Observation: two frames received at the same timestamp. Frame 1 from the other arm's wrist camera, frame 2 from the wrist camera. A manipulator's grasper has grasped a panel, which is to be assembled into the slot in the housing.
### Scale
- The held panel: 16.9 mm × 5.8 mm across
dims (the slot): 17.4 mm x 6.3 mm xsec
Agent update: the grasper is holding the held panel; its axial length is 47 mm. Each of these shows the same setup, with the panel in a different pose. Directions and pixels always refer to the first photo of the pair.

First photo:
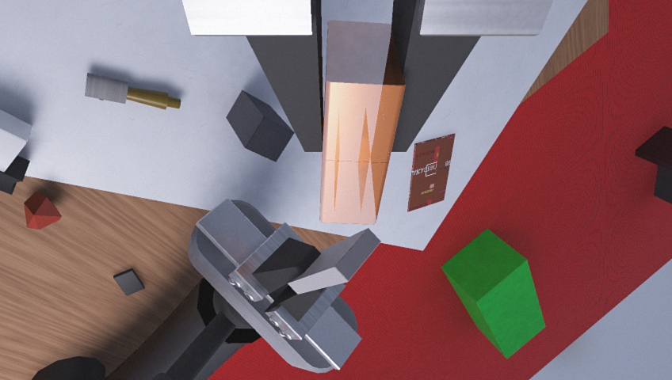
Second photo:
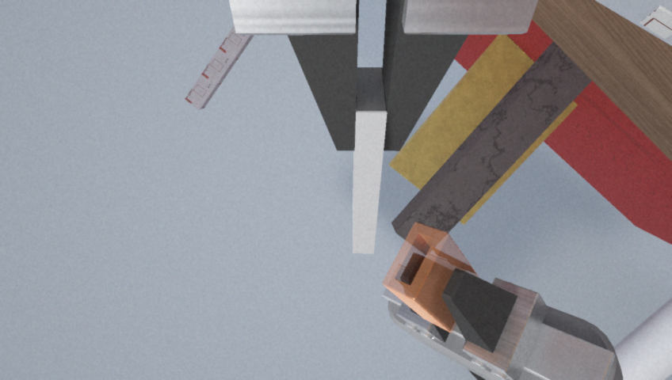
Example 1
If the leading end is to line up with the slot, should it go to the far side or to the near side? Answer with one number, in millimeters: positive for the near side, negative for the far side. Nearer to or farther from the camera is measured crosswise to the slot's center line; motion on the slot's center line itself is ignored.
-3
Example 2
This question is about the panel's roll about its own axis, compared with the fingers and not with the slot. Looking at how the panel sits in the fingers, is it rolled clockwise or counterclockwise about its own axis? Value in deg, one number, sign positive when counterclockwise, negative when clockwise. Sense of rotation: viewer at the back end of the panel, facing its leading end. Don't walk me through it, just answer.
0
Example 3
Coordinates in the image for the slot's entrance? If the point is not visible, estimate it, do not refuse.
(346, 187)

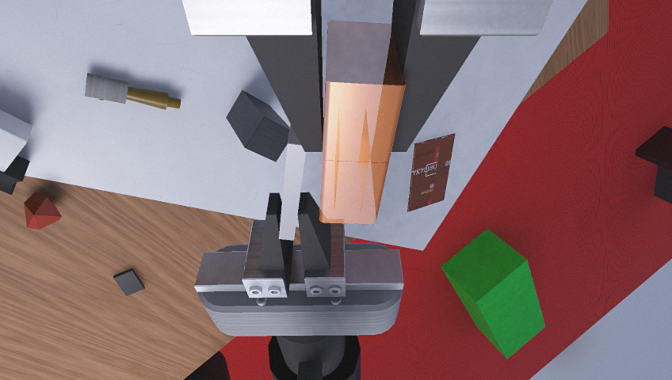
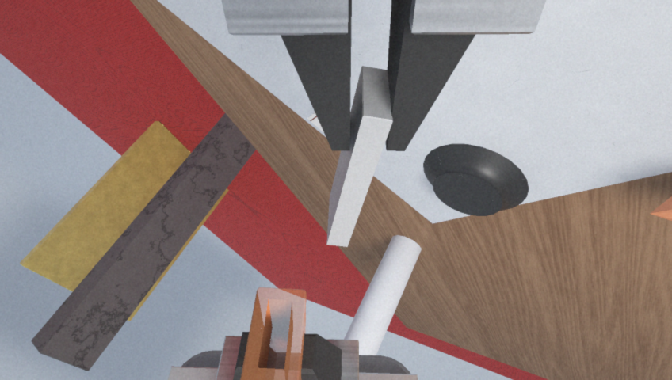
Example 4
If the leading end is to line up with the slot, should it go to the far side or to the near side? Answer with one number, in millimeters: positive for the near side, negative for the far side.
31
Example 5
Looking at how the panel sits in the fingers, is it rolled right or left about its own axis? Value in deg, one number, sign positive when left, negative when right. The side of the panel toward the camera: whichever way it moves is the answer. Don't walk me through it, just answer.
0
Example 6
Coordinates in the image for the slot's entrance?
(346, 187)
